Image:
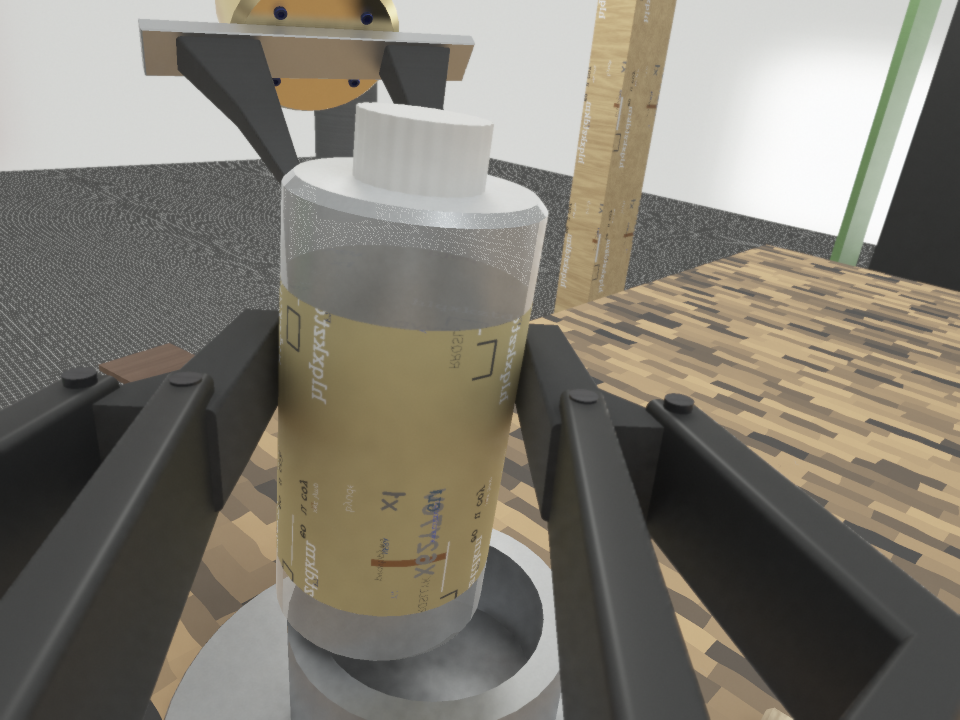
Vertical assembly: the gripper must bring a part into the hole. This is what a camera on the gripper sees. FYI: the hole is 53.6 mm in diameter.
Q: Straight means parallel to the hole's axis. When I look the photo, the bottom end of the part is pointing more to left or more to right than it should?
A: left
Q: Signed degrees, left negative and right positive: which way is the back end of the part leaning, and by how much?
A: +3°
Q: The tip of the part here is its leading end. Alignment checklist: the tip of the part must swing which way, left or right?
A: right
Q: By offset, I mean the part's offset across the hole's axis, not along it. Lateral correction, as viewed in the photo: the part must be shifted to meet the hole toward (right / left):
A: Right
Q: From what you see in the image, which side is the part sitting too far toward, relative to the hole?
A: The left
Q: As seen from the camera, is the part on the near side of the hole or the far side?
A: far
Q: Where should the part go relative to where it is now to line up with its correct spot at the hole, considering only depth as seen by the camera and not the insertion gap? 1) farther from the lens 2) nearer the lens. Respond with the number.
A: 2
